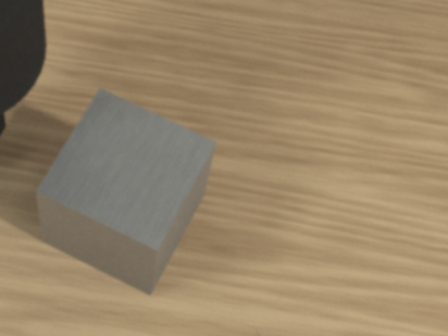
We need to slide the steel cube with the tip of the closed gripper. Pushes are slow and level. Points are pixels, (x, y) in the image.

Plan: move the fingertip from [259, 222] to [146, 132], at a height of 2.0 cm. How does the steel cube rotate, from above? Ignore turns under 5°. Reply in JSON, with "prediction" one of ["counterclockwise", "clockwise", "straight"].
{"prediction": "counterclockwise"}
